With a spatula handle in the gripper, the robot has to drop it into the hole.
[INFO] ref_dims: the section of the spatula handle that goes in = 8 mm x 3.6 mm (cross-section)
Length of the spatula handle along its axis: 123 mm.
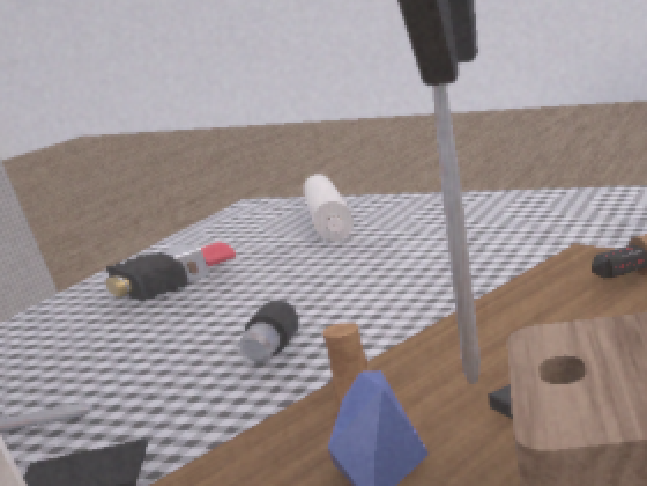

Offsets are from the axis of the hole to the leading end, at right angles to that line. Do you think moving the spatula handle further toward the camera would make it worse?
Yes

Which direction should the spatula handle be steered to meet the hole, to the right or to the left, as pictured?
It should be steered to the right.

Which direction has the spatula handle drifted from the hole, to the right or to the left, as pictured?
It has drifted to the left.

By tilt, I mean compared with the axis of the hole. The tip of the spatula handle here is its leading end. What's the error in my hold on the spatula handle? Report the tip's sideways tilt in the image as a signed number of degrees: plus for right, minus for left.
-2°

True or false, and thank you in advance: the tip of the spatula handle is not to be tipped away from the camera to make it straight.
False

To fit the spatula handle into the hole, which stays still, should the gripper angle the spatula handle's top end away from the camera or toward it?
Angle the top end 4 degrees toward the camera.
